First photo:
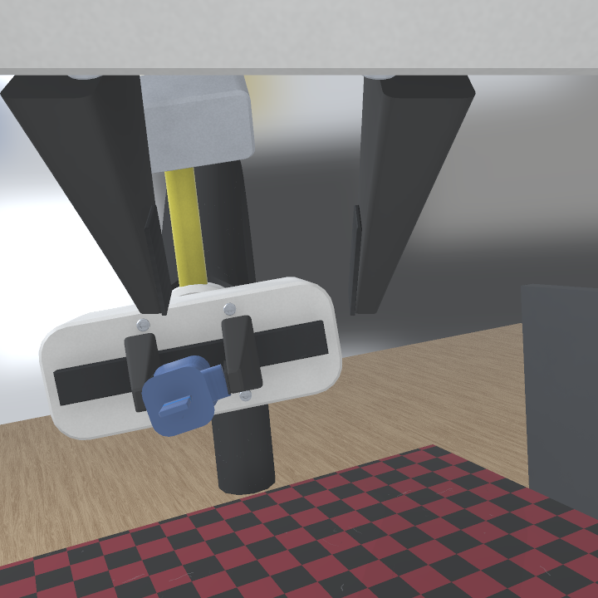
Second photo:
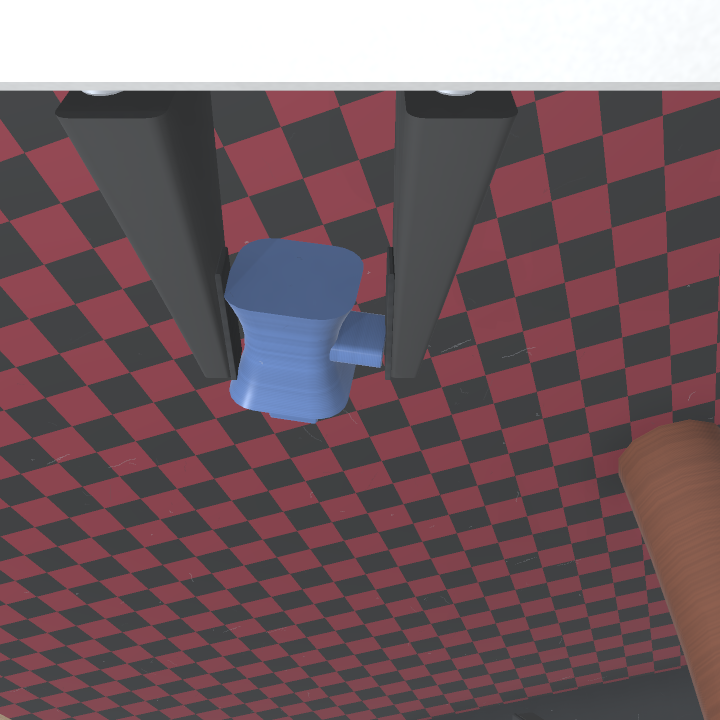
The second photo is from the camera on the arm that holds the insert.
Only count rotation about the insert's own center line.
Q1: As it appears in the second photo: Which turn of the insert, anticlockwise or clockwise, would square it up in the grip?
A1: Anticlockwise
